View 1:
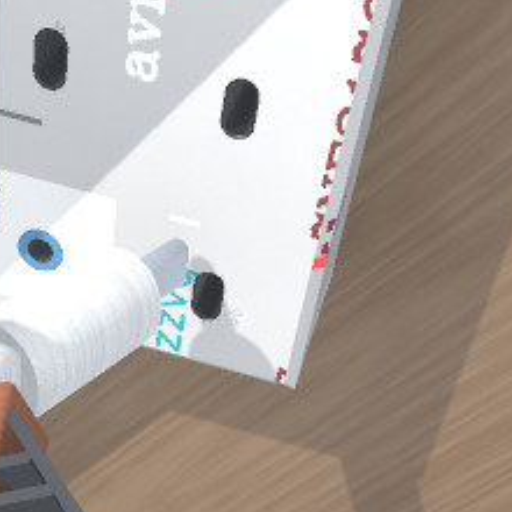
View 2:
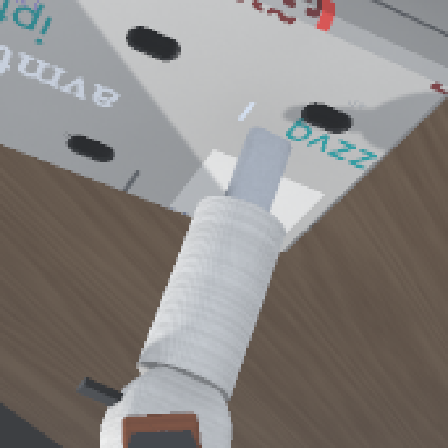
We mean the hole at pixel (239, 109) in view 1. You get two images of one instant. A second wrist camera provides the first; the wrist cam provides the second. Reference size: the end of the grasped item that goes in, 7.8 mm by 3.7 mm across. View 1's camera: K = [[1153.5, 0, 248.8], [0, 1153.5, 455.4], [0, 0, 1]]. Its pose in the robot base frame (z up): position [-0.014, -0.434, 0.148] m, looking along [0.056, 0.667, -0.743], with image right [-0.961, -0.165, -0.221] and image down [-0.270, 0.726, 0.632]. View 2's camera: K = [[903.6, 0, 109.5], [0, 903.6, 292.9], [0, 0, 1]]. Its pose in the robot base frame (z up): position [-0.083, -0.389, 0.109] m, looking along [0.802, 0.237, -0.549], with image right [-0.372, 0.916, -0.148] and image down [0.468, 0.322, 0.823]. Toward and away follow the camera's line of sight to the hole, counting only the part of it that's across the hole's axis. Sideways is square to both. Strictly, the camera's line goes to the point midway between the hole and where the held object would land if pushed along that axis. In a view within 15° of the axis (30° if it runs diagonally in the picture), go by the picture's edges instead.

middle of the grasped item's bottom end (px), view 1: (177, 262)
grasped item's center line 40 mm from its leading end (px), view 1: (14, 363)
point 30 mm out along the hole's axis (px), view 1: (183, 211)
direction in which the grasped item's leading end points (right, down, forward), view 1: [0.45, -0.44, 0.77]
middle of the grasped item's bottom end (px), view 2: (270, 138)
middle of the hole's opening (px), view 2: (153, 44)
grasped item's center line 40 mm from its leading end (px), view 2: (192, 355)
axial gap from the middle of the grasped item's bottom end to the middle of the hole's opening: 4.5 mm
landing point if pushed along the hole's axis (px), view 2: (271, 119)
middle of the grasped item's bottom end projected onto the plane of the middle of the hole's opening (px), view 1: (185, 247)
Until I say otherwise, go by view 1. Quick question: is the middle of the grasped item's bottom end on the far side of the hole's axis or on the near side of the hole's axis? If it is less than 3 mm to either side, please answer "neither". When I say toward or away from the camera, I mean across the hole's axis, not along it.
far side
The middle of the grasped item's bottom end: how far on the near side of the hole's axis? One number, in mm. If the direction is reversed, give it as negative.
-24.5
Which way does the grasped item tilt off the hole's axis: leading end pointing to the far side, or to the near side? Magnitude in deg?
far side, 2°
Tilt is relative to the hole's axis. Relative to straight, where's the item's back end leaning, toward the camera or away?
It's leaning toward the camera.
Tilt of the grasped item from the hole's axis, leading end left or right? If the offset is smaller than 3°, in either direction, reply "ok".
right
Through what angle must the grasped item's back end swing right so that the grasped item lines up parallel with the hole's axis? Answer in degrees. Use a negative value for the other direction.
+17
